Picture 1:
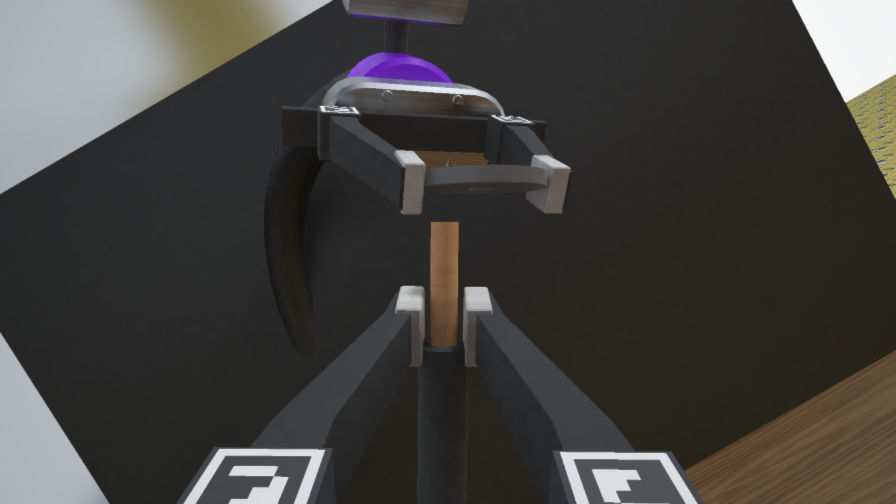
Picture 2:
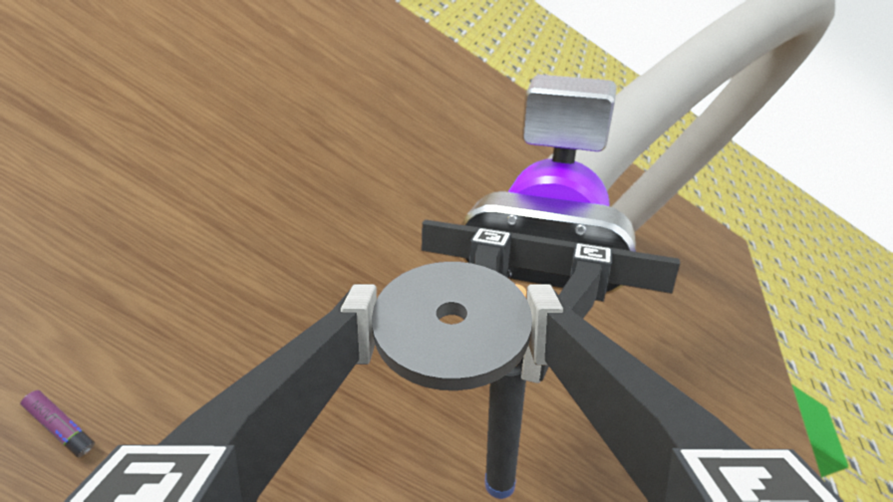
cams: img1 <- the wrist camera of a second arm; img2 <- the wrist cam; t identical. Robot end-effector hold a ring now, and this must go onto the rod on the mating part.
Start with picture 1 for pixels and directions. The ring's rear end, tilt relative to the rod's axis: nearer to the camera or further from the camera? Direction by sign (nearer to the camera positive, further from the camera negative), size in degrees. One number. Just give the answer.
-1.2
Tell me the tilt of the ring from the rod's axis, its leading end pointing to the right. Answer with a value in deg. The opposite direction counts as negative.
1.4
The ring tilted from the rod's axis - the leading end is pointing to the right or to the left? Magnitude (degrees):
1.4° right
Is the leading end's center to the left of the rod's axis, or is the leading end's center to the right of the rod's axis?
right
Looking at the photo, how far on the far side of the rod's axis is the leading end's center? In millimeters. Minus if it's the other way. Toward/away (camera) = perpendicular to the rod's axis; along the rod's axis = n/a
31.5
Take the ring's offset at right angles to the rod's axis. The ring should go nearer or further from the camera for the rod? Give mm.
Nearer, 31.5 mm.
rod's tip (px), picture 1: [444, 221]
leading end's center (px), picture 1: [481, 189]
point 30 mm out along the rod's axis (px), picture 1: [445, 110]
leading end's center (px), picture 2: [451, 326]
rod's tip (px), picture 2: [514, 291]
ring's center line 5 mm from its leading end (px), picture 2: [451, 313]
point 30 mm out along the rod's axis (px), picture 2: [520, 214]
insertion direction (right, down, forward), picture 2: [0.03, 0.81, 0.59]
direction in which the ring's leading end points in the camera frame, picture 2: [0.01, 0.79, 0.62]
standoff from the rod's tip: 11.0 mm
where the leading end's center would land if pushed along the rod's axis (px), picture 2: [452, 353]
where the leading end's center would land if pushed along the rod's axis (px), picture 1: [480, 222]
